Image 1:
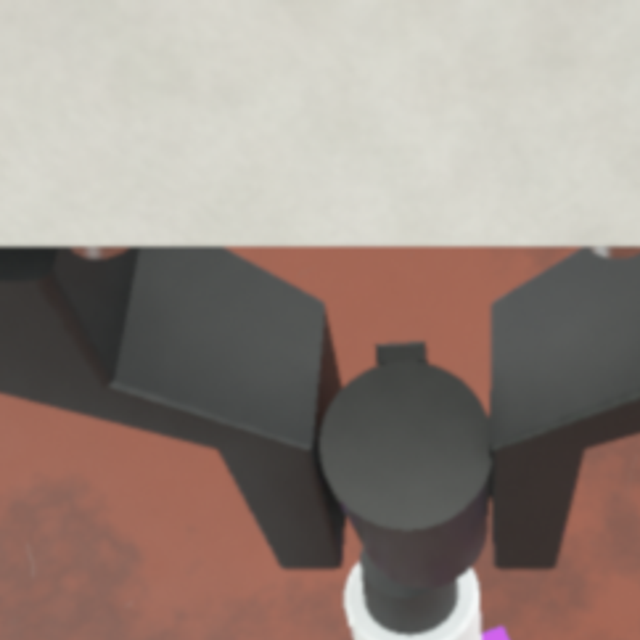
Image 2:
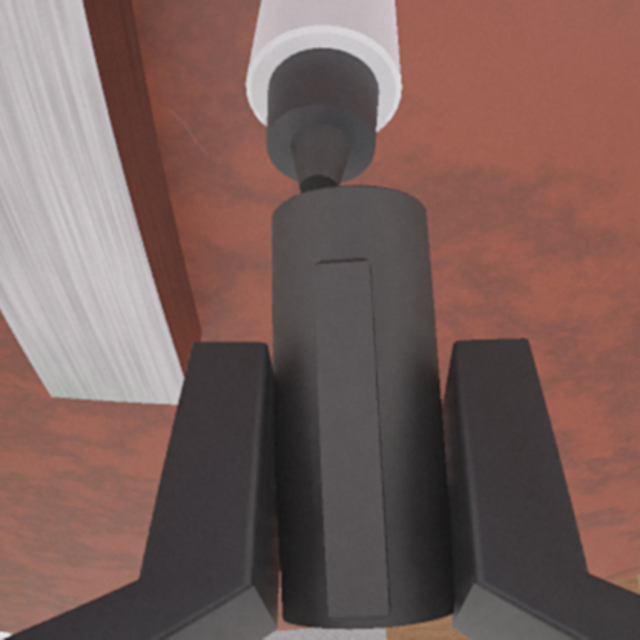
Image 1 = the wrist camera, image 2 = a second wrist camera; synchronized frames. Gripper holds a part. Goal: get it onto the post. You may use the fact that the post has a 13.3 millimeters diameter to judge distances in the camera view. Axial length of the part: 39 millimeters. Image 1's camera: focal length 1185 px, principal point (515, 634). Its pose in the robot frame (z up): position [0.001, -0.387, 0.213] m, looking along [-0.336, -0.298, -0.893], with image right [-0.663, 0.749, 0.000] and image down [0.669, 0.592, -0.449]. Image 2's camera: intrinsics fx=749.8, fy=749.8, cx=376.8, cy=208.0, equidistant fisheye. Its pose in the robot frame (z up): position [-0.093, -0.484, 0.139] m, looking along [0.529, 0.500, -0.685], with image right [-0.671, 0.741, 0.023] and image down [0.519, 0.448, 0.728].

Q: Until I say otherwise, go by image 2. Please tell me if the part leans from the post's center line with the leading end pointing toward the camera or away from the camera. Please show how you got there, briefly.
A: If it were straight, the part would be seen about 47° from end-on
It's seen about 68° from end-on
Its back end leans 68 - 47 = 21° away from the camera, so its leading end points toward the camera
Final answer: toward
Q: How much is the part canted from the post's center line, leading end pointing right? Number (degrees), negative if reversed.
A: -3
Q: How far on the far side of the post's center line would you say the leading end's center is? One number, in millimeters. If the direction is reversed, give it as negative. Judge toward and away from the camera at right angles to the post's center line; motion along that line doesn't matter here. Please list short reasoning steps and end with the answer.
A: Image 2: leading end at (349, 215), post at (318, 188)
Image 1: leading end at (424, 526), post at (401, 531)
Let g be the gap along the axis, d the offset away from image 2's camera, and s the offset to the right in image 2
s ≈ 3.1 mm
In image 2 it looks 2.6 mm out along the axis: 0.71 g + 0.7 d - 0.02 s = 2.6
In image 1 it looks 0.2 mm out along the axis: 0.53 g - 0.83 d - 0.19 s = 0.2
Solving: g = 2.9 mm, d = 0.9 mm
Final answer: 0.9
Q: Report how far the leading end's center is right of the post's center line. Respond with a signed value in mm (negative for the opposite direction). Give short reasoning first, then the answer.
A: Leading end at (349, 215), post at (318, 188)
Gap along the axis ≈ 2.9 mm
Pushed straight on, it lands at (349, 195)
Its miss has a component of 30.4 px right
Scale that way ≈ 9.66 px/mm
Offset = 30.4 / 9.66 = 3.1 mm
Final answer: 3.1
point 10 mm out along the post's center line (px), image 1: (394, 487)
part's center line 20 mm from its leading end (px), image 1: (416, 490)
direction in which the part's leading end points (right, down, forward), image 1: [-0.04, 0.10, 0.99]
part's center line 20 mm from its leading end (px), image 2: (358, 413)
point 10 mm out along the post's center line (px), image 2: (315, 264)
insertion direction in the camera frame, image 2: [-0.02, -0.73, 0.69]
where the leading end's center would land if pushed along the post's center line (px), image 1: (425, 538)
